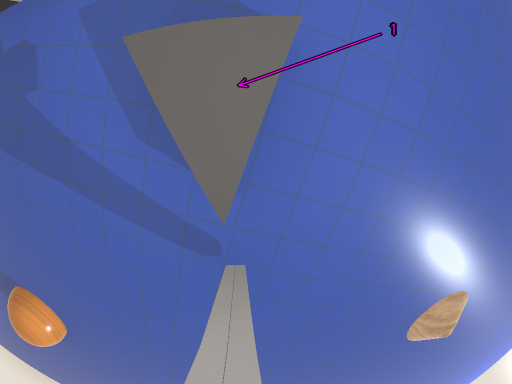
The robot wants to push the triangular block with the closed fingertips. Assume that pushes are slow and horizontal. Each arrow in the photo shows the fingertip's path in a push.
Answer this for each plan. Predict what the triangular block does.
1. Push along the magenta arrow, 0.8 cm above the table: It slides, and turns counterclockwise by about 20° (seen from above).
